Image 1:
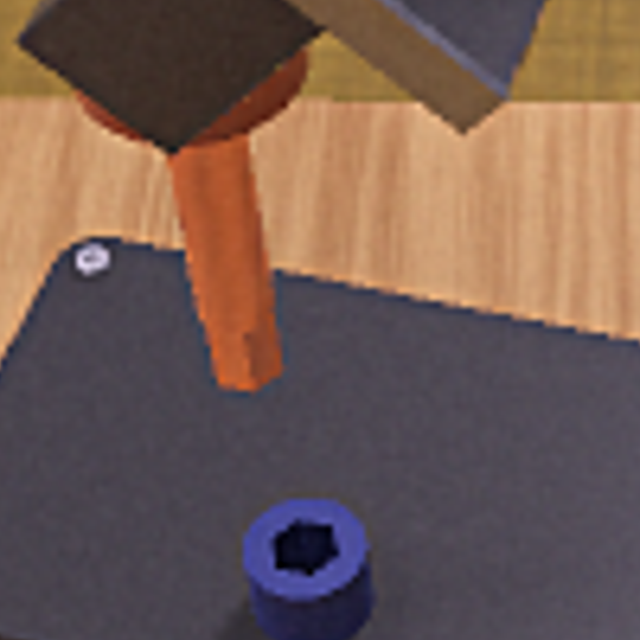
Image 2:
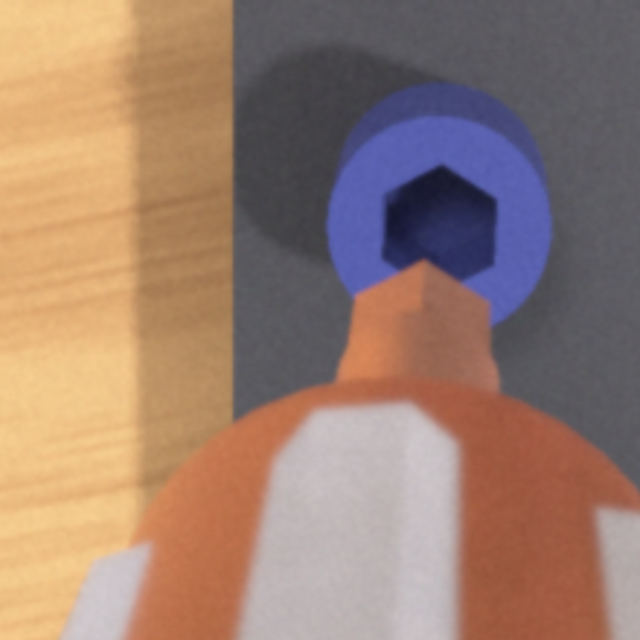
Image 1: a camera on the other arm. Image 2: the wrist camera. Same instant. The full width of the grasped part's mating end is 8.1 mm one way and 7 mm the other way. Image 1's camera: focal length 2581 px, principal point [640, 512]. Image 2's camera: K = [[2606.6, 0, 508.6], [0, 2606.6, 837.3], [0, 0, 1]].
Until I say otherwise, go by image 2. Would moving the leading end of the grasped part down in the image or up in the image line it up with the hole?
down
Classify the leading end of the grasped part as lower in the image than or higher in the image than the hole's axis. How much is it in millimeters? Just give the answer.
3 mm higher
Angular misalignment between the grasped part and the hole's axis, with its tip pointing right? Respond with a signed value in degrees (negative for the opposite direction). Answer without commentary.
0
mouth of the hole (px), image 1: [304, 547]
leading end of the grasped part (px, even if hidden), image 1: [248, 366]
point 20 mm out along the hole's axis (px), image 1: [285, 440]
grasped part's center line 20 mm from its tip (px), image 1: [223, 238]
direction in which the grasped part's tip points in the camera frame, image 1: [0.00, 0.60, 0.80]
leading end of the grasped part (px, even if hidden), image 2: [421, 333]
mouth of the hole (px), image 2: [439, 229]
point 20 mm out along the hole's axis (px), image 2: [435, 315]
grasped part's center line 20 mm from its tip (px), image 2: [413, 455]
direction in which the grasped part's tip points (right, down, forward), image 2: [-0.01, -0.45, 0.89]
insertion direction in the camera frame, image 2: [-0.01, -0.45, 0.89]
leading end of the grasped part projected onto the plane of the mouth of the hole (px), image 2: [430, 189]
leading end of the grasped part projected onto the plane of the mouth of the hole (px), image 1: [281, 547]
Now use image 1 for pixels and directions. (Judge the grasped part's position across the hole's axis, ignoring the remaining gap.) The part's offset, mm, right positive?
-3 mm
